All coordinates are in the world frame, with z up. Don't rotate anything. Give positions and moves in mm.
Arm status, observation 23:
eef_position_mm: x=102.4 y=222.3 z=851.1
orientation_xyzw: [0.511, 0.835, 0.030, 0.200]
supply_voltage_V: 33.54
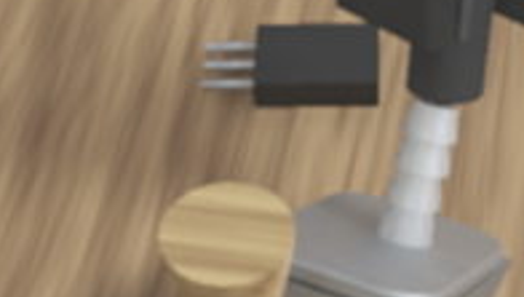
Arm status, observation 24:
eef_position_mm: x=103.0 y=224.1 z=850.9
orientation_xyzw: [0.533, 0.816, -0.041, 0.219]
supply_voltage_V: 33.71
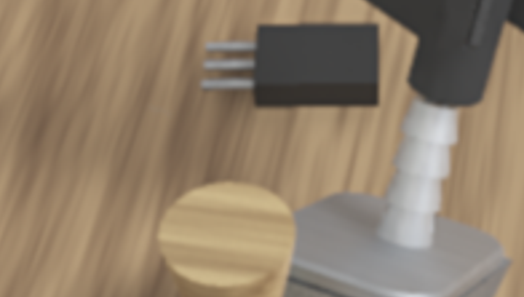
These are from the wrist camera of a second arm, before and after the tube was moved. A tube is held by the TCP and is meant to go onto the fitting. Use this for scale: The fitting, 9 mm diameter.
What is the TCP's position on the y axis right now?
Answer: 224.1
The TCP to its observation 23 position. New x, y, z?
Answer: x=102.4 y=222.3 z=851.1
